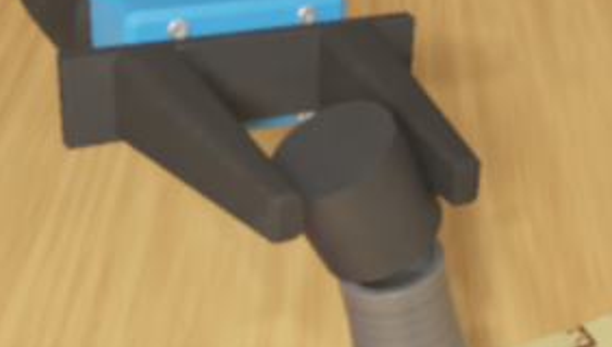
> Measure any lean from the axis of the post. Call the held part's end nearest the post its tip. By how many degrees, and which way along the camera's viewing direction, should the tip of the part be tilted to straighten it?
5° toward the camera
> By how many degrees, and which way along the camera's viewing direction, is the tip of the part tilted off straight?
5° away from the camera
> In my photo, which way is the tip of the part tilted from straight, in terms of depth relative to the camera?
Away from the camera
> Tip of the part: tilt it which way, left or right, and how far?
15° to the left
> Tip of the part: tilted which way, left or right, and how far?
15° to the right
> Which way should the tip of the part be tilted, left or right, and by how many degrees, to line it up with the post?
Left, 15 degrees
